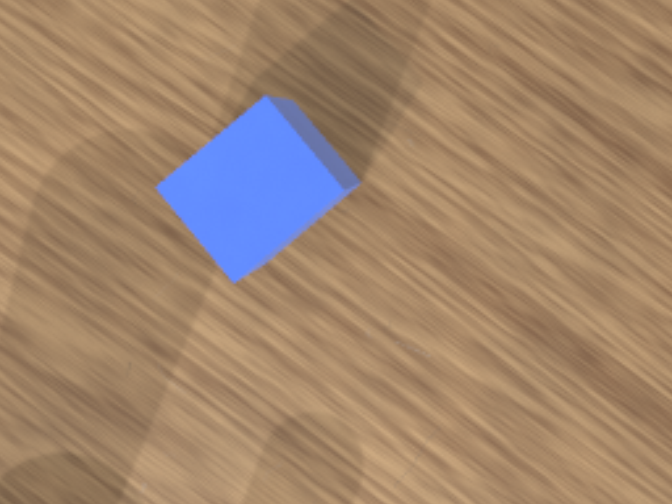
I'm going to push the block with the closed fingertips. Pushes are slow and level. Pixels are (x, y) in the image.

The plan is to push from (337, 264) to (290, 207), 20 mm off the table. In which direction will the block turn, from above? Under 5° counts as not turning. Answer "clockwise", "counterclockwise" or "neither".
neither
